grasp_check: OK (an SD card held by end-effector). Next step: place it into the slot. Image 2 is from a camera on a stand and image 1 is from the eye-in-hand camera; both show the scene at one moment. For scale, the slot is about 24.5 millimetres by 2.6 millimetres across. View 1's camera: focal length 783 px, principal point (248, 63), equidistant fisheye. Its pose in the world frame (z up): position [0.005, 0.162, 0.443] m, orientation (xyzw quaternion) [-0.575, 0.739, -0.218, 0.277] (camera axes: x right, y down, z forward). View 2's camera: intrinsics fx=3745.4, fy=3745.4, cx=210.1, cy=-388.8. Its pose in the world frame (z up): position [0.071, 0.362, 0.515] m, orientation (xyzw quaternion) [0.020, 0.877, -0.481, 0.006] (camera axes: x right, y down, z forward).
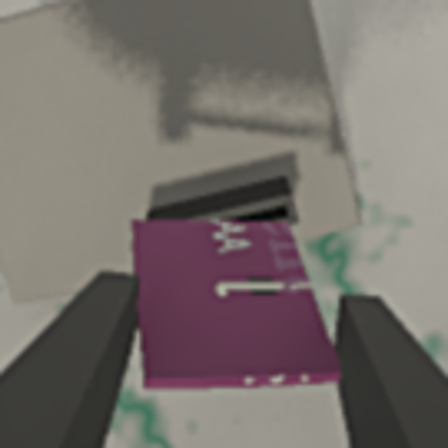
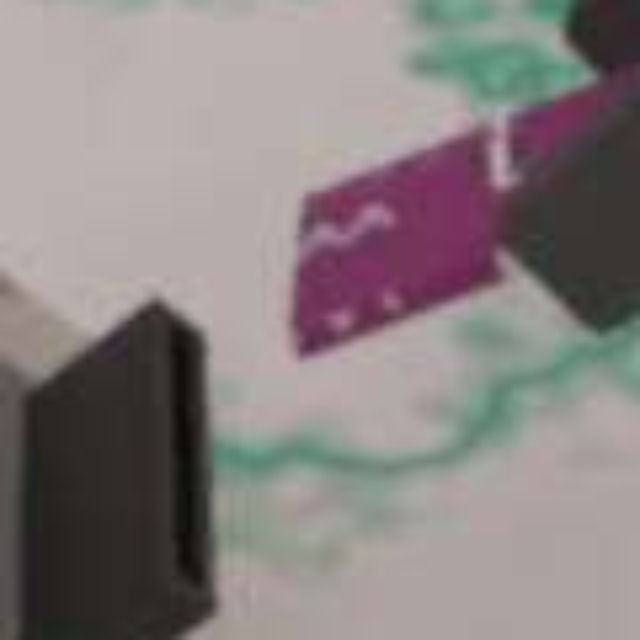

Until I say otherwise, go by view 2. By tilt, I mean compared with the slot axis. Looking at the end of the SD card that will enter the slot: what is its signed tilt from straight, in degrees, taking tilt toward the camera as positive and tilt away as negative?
15.2°

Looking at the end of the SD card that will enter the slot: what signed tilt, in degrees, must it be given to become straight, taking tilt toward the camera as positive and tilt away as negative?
-15.2°

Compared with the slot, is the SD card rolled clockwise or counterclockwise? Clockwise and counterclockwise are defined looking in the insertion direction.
clockwise

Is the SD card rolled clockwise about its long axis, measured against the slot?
yes

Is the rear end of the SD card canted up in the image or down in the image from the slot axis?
down

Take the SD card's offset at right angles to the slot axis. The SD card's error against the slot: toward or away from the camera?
Toward

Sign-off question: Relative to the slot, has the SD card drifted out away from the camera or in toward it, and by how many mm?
In toward the camera, 3.1 mm
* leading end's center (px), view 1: (210, 226)
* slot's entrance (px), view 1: (219, 227)
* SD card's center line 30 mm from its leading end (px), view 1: (242, 371)
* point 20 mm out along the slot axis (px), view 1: (218, 267)
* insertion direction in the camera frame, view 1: [-0.03, -0.10, 0.99]
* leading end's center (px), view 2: (299, 276)
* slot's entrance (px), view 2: (184, 448)
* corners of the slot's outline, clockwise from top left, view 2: (167, 317), (192, 335), (202, 590), (175, 571)
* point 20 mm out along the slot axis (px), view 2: (393, 294)
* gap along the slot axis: 16.6 mm
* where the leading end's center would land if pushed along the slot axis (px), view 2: (126, 406)
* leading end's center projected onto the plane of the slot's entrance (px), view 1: (212, 196)

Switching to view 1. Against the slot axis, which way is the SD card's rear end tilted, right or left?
right

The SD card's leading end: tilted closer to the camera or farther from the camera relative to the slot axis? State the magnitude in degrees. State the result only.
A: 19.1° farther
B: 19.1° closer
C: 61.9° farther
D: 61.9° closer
B

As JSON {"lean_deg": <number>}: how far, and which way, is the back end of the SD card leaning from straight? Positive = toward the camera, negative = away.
{"lean_deg": -19.1}
